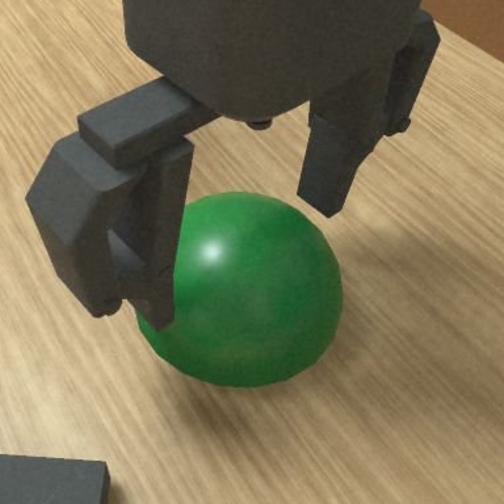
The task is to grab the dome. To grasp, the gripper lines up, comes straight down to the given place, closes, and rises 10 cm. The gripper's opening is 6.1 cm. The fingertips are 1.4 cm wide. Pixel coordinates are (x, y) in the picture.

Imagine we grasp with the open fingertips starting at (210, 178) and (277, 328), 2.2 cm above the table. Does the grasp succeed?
No.
